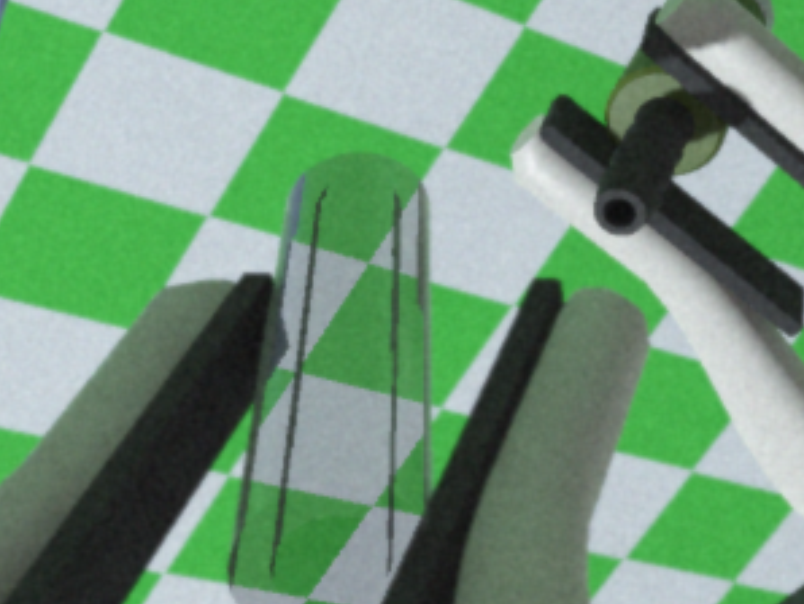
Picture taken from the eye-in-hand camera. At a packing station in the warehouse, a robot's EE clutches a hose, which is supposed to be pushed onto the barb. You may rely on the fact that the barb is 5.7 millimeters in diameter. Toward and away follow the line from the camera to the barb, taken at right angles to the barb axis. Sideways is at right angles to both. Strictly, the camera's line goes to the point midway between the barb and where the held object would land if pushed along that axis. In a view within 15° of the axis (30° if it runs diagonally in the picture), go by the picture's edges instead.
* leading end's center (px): (358, 211)
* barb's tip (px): (619, 213)
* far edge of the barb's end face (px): (606, 232)
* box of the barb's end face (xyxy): [593, 189, 645, 236]
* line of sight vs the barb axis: 32°
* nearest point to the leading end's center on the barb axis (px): (581, 289)
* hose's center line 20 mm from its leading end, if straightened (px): (236, 361)
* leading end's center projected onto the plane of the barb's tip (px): (415, 140)
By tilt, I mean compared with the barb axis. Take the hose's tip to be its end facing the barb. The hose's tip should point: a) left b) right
b
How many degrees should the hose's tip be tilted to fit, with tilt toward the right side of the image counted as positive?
16°
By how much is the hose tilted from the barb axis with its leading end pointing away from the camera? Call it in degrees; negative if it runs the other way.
12
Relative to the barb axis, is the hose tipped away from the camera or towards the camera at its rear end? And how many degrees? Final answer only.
12° towards
